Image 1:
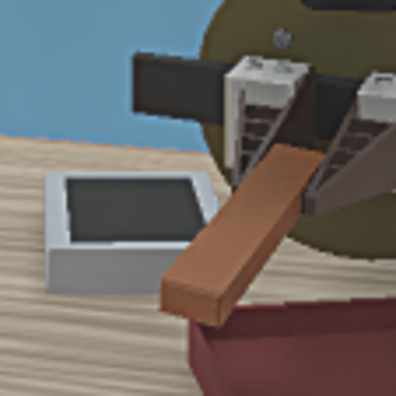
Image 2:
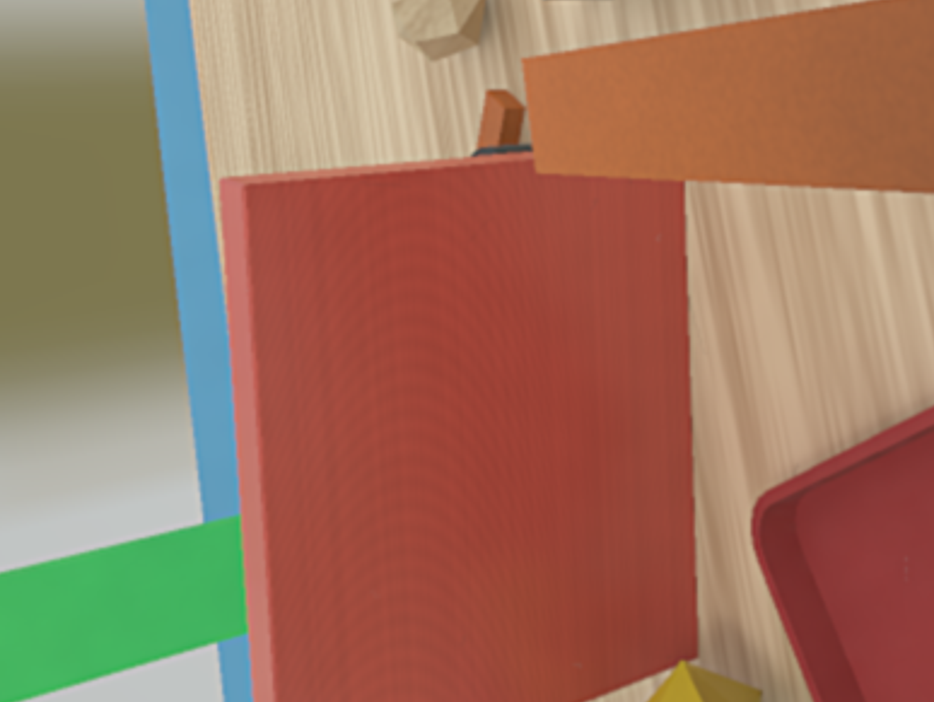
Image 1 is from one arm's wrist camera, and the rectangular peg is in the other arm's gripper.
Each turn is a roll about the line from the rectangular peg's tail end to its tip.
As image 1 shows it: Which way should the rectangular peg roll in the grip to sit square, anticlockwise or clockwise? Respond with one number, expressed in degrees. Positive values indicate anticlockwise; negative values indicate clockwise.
4
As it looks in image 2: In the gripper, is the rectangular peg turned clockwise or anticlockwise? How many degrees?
Anticlockwise, 4°
